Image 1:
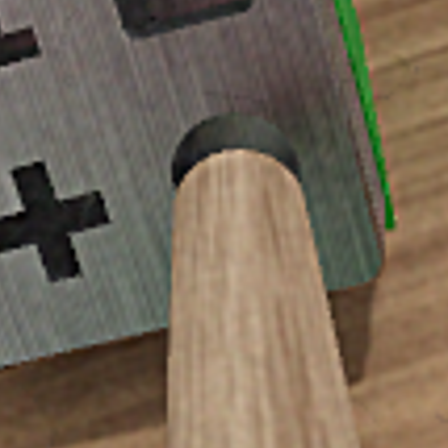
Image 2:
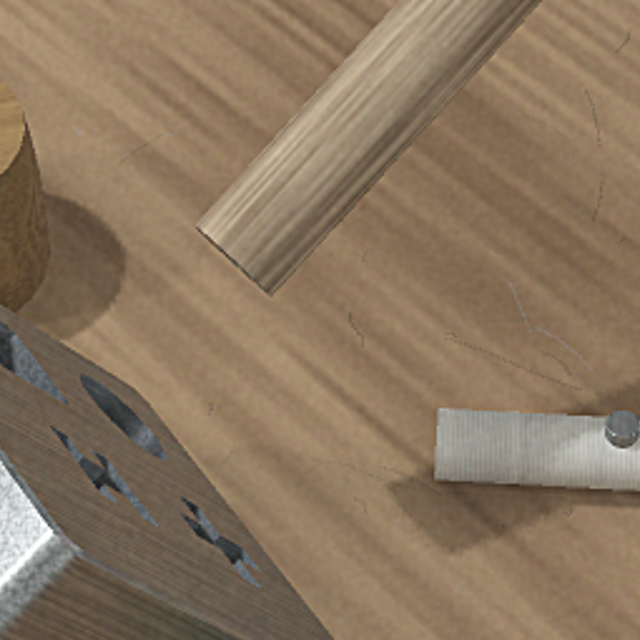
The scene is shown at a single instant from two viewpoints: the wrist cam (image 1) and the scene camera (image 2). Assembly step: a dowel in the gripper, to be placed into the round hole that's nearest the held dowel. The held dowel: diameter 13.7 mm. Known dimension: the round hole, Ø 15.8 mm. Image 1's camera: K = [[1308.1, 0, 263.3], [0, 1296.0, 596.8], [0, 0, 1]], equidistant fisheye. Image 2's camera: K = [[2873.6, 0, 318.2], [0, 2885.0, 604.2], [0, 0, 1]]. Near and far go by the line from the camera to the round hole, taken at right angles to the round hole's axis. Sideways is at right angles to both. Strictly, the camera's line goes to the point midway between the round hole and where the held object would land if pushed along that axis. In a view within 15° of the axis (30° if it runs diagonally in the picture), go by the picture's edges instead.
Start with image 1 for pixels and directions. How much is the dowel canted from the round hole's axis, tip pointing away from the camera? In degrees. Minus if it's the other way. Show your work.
Tip at [239, 211]
30 mm back along its center line: [251, 333]
If it were straight, that would be at [202, 312]
The difference has a component of 3.8 px away from the camera
At about 10.93 px/mm, that's 3.8 / 10.93 = 0.3 mm
Its rear end leans asin(0.3 / 30) = 1° that way, so its tip points towards the camera
Answer: -1
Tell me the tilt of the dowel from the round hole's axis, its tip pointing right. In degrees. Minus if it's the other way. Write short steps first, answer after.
Tip at [239, 211]
30 mm back along its center line: [251, 333]
If it were straight, that would be at [202, 312]
The difference has a component of 53.0 px right
At about 11.94 px/mm, that's 53.0 / 11.94 = 4.4 mm
Its rear end leans asin(4.4 / 30) = 8° that way, so its tip points left
Answer: -8
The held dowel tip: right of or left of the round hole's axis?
right
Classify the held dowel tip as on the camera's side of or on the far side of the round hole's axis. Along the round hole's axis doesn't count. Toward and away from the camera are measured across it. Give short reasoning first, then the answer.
Image 1: tip at [239, 211], round hole at [235, 174]
Image 2: tip at [233, 261], round hole at [123, 416]
Let g be the gap along the axis, d the offset away from image 1's camera, and s the offset to the right in image 1
s ≈ 2.0 mm
In image 1 it looks 3.5 mm out along the axis: 0.28 g + 0.96 d - 0.02 s = 3.5
In image 2 it looks 24.6 mm out along the axis: 0.98 g + 0.05 d + 0.17 s = 24.6
Solving: g = 24.9 mm, d = -3.6 mm
Answer: camera's side
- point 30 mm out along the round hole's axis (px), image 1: [204, 248]
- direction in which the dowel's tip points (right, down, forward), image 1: [-0.05, -0.60, 0.79]
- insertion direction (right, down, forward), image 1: [0.09, -0.55, 0.83]
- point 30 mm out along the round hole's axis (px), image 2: [281, 254]
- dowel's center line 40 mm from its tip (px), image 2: [440, 34]
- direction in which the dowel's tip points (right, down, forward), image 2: [-0.68, 0.73, 0.04]
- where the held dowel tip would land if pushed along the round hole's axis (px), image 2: [102, 395]
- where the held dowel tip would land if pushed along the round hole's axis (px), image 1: [260, 154]
